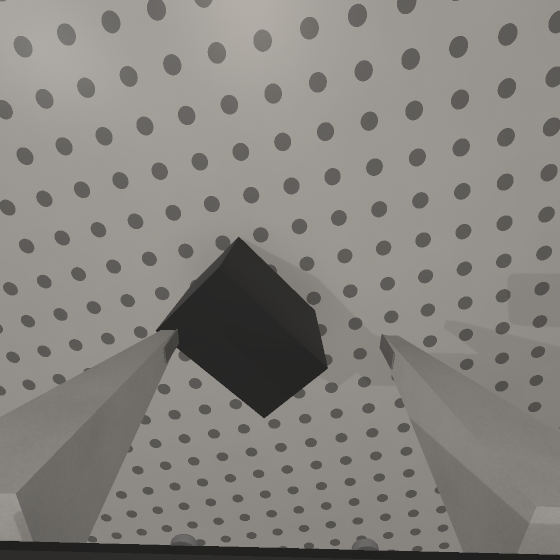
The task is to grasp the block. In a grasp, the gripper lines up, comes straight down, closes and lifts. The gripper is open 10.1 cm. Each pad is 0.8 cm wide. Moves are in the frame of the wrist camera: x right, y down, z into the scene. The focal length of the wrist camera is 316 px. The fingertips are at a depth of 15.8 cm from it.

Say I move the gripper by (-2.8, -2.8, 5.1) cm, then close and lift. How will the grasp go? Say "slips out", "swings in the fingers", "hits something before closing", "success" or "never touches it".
slips out
